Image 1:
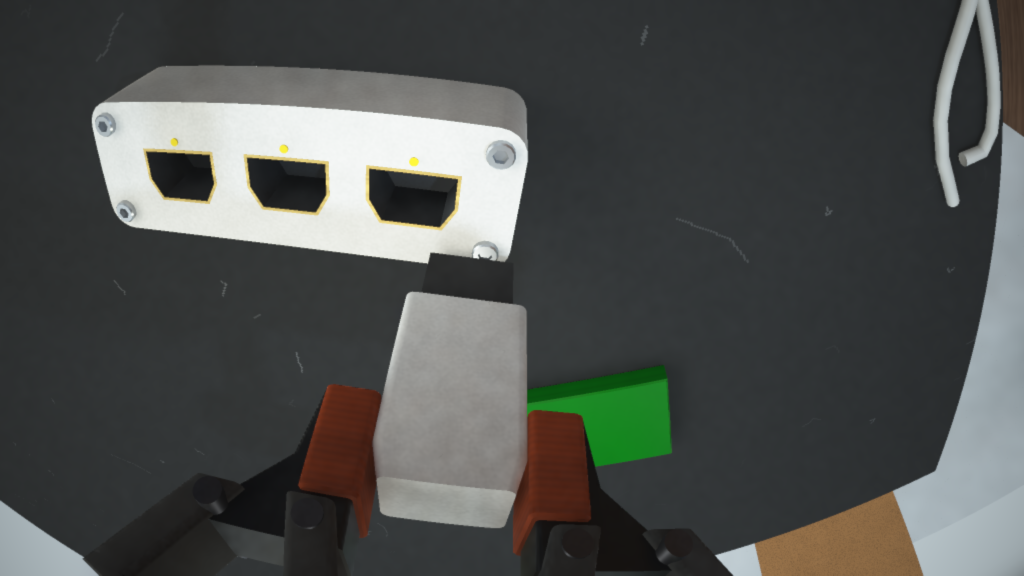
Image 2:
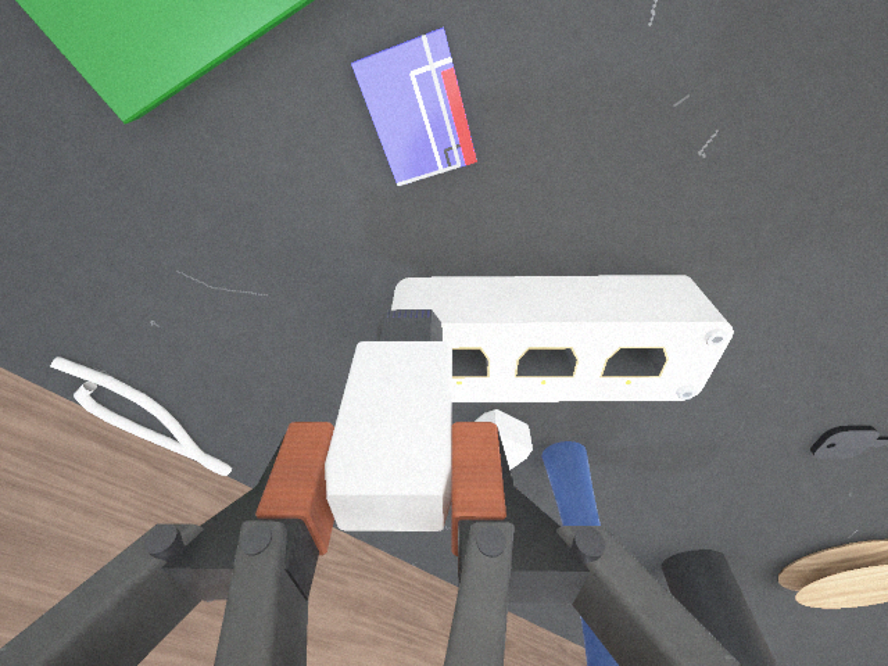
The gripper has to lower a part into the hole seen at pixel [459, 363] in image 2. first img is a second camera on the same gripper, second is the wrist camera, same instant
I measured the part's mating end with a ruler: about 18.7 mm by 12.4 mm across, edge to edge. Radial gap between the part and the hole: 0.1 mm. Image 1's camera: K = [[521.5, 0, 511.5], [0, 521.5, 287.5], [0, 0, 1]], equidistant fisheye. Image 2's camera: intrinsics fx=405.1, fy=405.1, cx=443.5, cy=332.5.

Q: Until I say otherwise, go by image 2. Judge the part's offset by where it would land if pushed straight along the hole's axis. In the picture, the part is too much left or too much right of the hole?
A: Too much left
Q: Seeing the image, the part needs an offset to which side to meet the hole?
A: The right
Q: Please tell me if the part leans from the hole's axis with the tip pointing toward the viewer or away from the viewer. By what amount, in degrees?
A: 0°
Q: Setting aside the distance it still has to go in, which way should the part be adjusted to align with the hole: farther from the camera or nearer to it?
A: Farther
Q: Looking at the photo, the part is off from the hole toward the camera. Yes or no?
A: Yes
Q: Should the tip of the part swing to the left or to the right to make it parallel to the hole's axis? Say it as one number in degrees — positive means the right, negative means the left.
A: 0
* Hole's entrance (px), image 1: (411, 199)
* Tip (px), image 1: (469, 278)
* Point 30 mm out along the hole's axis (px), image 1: (382, 289)
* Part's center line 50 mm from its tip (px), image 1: (447, 470)
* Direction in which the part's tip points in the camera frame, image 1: [0.01, -0.64, 0.77]
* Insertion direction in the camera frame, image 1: [0.01, -0.64, 0.77]
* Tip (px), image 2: (410, 326)
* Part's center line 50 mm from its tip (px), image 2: (391, 482)
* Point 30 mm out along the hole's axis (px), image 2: (461, 440)
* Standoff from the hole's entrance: 2.4 mm
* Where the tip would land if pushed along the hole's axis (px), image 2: (411, 321)
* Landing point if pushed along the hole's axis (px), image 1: (469, 272)
